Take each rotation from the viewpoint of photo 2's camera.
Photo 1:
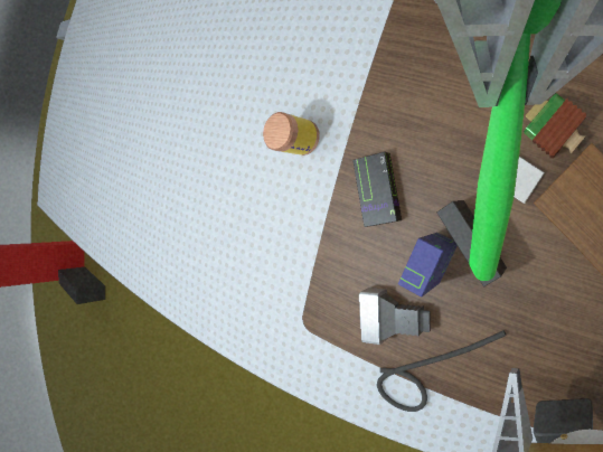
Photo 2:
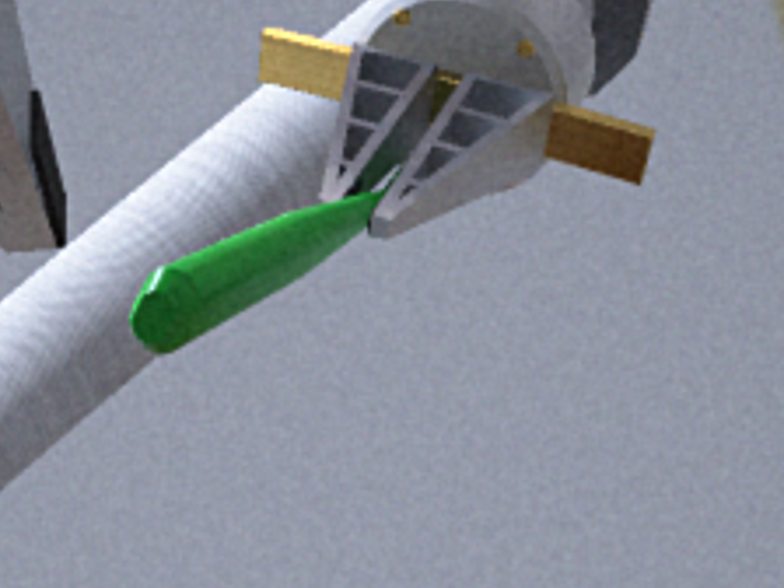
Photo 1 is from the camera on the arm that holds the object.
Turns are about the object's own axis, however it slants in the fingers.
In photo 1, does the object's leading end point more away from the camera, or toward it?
Away

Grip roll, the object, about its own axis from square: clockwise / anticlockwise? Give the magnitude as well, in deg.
17 degrees clockwise

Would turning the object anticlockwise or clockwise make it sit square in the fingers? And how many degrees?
17 degrees anticlockwise
